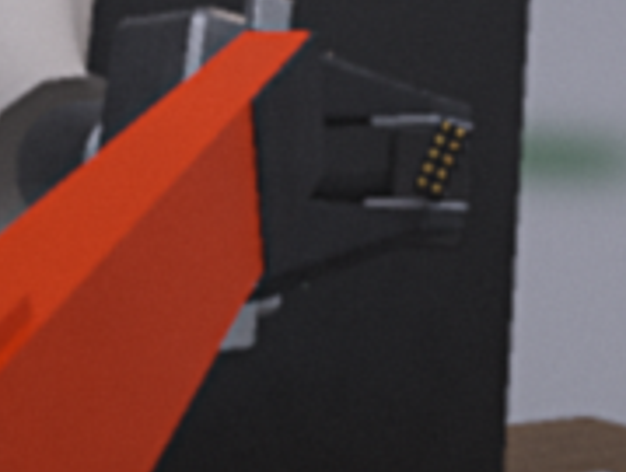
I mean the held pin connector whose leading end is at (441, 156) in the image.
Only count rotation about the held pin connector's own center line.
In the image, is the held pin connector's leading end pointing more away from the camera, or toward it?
toward
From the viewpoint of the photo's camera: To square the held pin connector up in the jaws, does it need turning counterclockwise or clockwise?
counterclockwise
